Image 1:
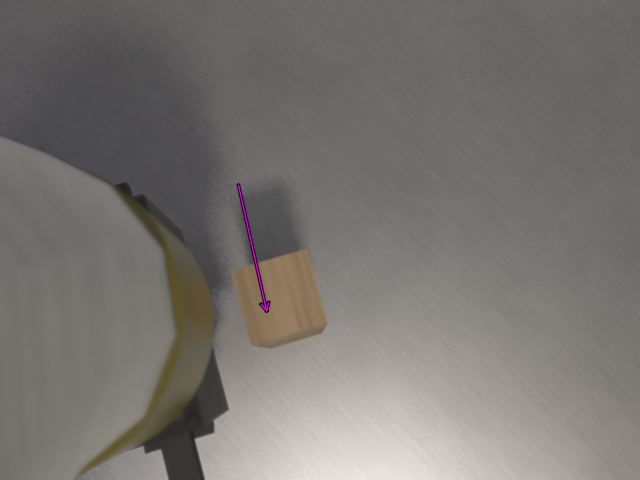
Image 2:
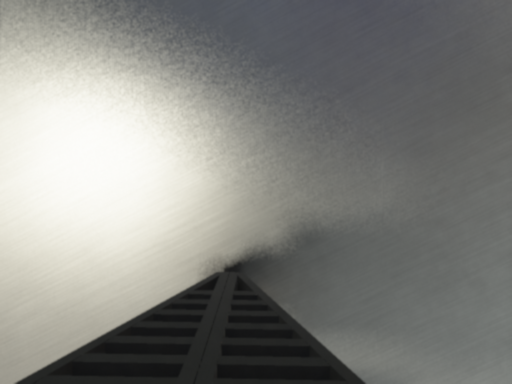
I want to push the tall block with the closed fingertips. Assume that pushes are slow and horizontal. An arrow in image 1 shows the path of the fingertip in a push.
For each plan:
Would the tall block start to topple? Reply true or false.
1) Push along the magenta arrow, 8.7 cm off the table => true
